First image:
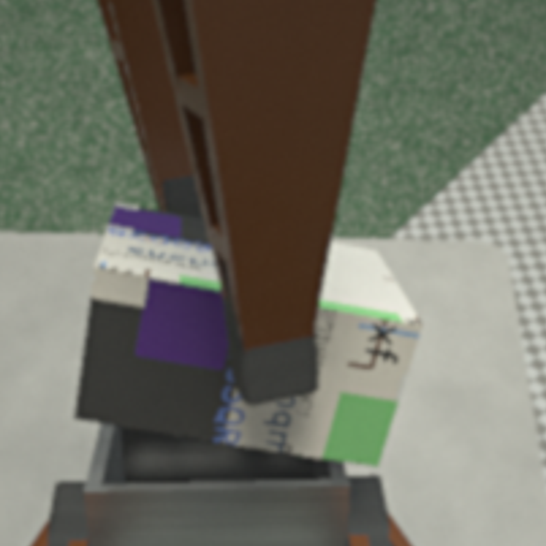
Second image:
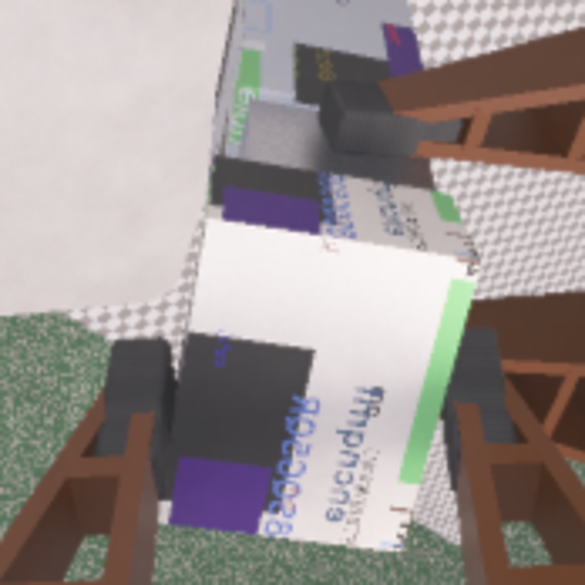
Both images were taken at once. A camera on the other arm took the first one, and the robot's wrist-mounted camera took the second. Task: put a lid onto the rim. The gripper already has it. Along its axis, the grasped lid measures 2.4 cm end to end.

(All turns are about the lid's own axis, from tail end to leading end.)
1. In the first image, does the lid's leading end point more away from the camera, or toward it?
away
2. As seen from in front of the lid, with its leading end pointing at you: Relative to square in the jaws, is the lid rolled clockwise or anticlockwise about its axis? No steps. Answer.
anticlockwise
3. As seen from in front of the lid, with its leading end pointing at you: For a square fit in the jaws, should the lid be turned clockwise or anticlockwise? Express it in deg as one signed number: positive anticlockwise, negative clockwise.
-13
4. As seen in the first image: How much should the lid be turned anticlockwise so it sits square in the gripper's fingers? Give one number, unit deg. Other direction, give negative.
13
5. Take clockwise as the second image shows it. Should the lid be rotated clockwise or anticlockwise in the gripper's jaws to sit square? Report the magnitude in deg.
anticlockwise, 13 degrees
